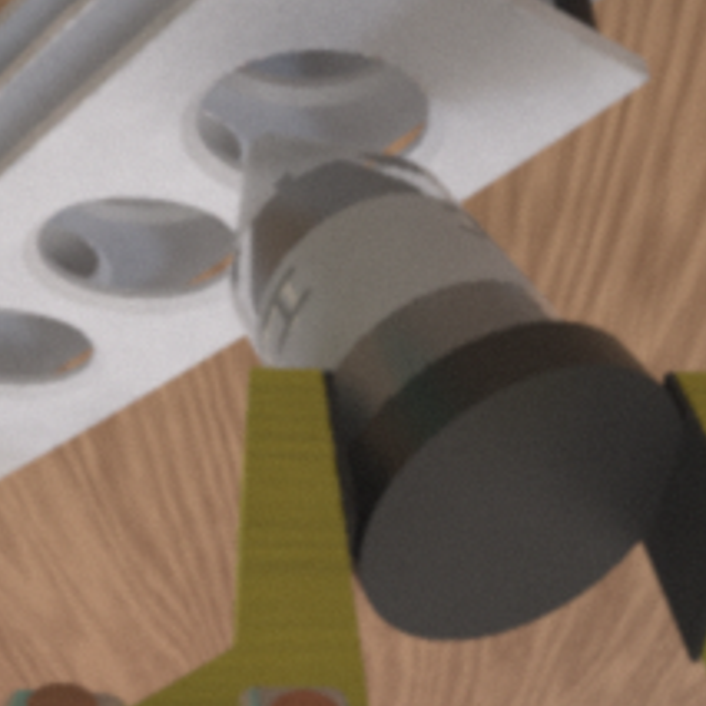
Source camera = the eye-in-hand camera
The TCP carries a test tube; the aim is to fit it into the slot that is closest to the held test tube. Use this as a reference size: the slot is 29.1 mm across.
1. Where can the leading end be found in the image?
(270, 156)
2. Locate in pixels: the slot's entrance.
(313, 132)
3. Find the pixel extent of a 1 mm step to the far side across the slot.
4.6
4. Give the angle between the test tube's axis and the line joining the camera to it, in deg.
36°
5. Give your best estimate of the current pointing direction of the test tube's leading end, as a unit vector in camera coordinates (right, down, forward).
[-0.32, -0.40, 0.86]
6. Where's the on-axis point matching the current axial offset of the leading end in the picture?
(314, 157)
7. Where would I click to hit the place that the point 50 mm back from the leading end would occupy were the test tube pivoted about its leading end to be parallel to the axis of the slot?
(271, 548)
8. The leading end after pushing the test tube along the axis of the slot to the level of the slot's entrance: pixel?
(270, 131)
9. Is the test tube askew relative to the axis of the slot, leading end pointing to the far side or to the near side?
far side
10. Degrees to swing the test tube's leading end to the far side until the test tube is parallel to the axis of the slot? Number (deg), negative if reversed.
-25
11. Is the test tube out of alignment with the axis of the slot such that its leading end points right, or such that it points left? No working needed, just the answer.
left
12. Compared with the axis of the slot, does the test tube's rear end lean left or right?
right
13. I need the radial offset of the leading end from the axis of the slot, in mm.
5.4 mm
